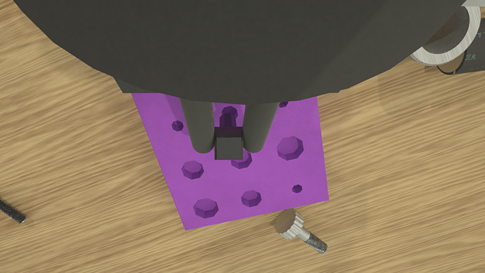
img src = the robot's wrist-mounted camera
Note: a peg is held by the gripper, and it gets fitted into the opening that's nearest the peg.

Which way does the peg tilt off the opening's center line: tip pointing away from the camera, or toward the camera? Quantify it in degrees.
0 degrees
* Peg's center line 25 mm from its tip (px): (228, 143)
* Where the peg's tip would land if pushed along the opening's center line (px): (227, 111)
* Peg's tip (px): (227, 120)
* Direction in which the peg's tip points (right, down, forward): [-0.05, -0.45, 0.89]
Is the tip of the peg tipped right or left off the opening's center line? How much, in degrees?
0 degrees
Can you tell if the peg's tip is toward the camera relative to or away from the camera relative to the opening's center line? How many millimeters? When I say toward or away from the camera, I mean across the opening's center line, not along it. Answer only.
Toward, 2 mm
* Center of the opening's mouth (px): (229, 114)
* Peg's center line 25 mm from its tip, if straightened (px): (228, 143)
